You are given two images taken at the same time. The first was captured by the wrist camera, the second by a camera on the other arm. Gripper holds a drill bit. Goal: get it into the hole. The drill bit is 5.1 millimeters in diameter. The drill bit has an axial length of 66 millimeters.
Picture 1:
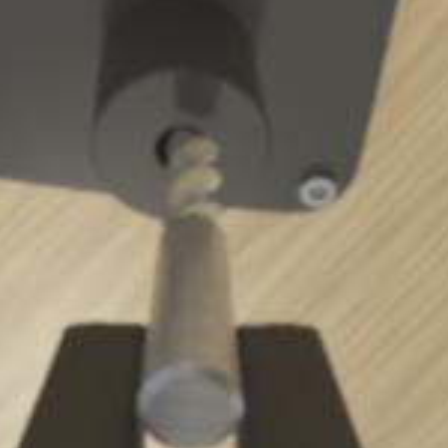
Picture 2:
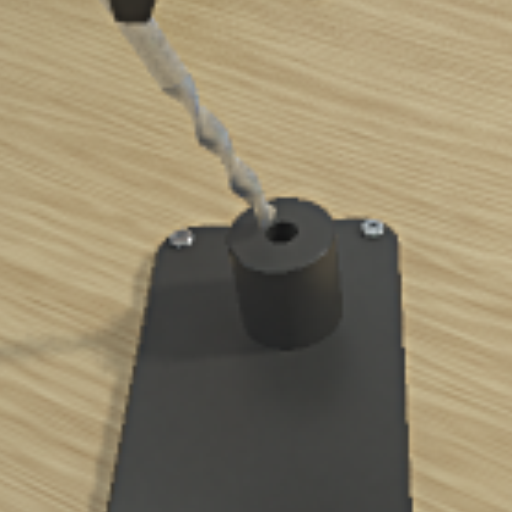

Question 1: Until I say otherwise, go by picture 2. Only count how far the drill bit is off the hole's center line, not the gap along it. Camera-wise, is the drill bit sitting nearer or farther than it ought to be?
farther
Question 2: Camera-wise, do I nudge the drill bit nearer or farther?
nearer
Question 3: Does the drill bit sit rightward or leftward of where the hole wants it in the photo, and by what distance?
Leftward, 2.1 mm
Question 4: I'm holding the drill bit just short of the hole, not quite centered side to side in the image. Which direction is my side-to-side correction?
Rightward.
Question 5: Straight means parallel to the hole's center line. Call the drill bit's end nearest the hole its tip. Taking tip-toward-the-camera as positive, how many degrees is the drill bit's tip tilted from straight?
-2 degrees
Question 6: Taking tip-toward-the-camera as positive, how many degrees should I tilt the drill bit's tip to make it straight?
2 degrees
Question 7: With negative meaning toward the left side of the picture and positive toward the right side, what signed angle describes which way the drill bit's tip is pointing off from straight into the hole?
+18°
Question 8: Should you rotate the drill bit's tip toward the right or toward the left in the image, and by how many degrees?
Toward the left, 18°
